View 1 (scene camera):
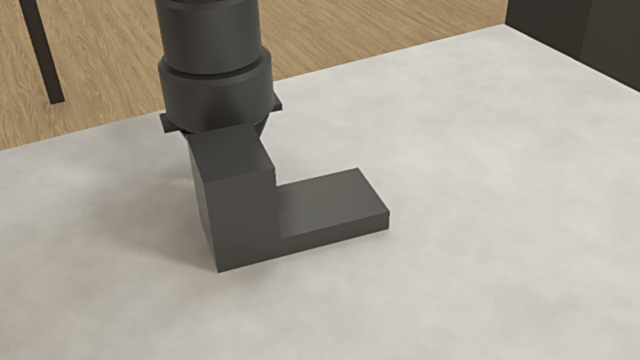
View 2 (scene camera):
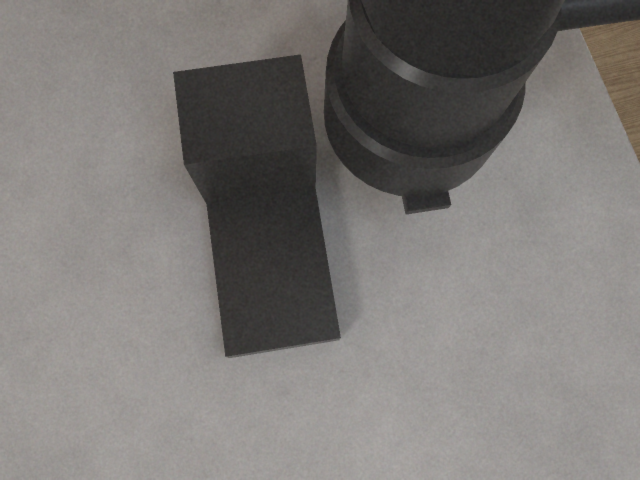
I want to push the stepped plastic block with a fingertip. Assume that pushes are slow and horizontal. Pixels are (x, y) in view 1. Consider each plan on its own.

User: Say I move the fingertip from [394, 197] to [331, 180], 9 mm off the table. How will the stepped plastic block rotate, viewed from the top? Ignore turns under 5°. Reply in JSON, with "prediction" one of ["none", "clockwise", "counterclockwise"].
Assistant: {"prediction": "counterclockwise"}

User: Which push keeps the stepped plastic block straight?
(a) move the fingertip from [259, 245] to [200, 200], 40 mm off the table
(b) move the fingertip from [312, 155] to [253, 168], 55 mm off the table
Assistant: (b)

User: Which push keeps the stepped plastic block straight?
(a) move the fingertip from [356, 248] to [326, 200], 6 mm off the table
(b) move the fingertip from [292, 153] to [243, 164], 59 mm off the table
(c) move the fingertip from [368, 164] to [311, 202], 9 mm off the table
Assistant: (b)

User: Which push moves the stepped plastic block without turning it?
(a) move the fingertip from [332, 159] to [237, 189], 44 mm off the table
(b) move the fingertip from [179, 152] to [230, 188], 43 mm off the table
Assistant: (a)
